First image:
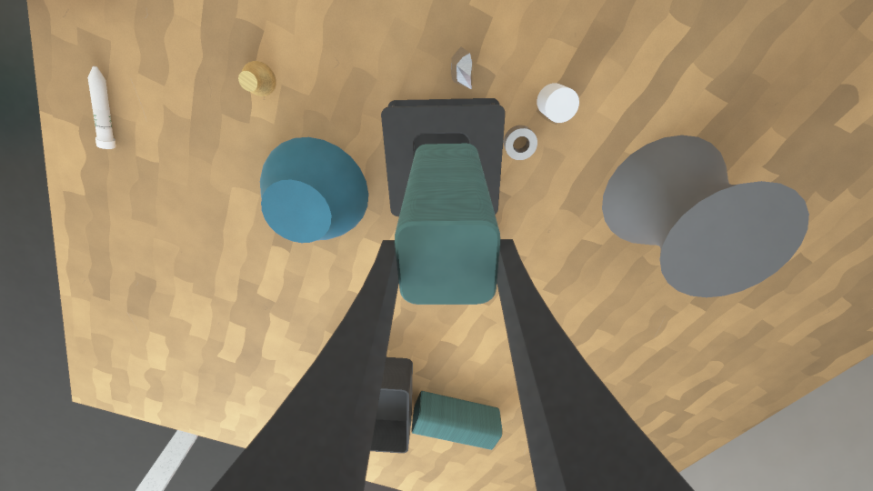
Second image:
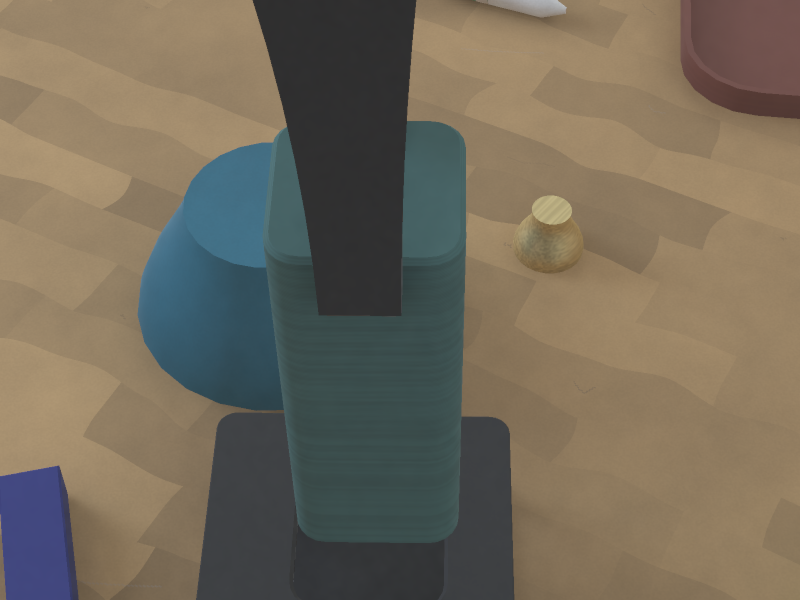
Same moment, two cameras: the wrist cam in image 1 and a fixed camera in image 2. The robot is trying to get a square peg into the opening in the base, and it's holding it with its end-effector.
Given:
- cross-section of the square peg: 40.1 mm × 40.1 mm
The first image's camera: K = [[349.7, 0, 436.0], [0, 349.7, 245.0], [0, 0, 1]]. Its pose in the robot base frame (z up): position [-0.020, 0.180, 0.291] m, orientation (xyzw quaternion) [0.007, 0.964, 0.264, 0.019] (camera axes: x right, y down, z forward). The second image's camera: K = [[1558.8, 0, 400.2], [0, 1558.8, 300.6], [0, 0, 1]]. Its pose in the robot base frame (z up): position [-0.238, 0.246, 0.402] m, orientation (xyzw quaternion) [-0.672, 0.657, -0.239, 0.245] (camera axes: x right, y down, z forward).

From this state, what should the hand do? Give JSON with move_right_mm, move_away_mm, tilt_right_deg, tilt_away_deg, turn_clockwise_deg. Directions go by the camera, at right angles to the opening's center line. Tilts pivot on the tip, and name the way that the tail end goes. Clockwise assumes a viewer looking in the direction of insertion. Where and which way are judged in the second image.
{"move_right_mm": -2.9, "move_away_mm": 3.9, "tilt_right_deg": 1, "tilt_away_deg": 1, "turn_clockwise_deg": 0}
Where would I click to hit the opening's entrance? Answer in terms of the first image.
(442, 161)
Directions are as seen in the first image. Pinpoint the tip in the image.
(446, 174)
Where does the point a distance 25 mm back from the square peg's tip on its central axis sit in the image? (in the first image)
(446, 188)
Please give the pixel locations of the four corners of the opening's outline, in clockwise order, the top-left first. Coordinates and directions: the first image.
(413, 134), (469, 133), (468, 186), (416, 187)
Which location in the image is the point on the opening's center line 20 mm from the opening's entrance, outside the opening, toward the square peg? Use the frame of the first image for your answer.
(441, 170)
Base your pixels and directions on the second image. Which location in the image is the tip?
(379, 476)
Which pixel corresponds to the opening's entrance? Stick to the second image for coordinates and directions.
(370, 540)
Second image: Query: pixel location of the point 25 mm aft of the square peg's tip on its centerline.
(376, 419)
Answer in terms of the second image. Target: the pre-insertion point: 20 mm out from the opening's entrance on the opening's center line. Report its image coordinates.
(368, 500)
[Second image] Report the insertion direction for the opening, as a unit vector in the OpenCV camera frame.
[0.00, 0.64, 0.77]
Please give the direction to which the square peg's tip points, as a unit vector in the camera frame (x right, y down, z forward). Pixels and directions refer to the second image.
[0.01, 0.64, 0.77]
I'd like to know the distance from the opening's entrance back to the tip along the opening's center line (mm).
37.2
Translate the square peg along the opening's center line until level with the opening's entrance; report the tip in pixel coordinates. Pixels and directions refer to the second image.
(380, 552)
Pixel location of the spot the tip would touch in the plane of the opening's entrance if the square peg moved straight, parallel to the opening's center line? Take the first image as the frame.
(447, 157)
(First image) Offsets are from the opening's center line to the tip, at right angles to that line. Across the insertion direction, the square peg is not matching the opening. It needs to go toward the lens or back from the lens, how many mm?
Back from the lens, 3.3 mm.
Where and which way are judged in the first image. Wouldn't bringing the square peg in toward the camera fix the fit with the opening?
No
